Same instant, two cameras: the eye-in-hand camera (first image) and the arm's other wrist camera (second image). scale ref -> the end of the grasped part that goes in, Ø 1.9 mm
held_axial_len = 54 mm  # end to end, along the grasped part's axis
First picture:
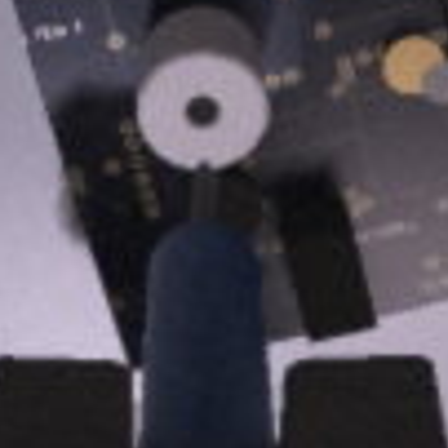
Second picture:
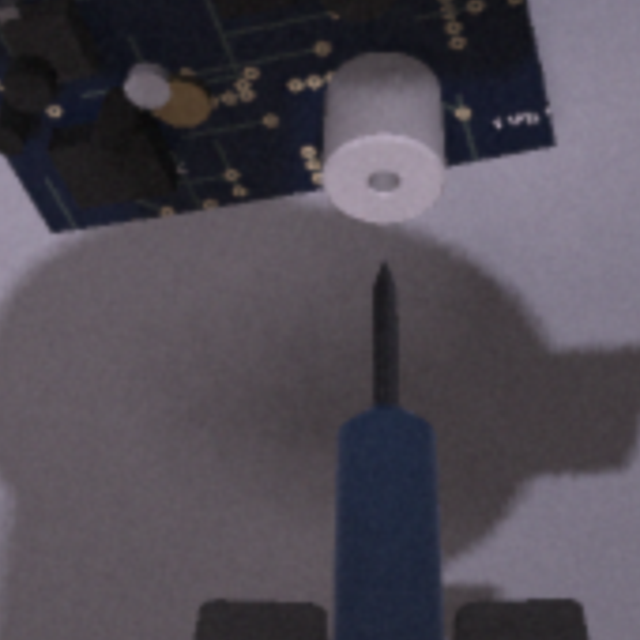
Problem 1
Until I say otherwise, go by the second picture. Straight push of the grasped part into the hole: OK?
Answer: Yes. It's lined up and straight, so slide it straight in.
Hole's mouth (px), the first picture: x=202, y=111
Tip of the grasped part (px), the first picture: x=203, y=160
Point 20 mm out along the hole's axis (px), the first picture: x=205, y=228
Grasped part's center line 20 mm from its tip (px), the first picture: x=205, y=300
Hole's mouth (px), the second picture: x=383, y=183
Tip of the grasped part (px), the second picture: x=384, y=261
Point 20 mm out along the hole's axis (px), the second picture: x=385, y=381
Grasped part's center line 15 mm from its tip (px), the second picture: x=386, y=424
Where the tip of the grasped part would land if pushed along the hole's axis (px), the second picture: x=383, y=181
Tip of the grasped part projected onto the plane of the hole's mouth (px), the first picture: x=202, y=114
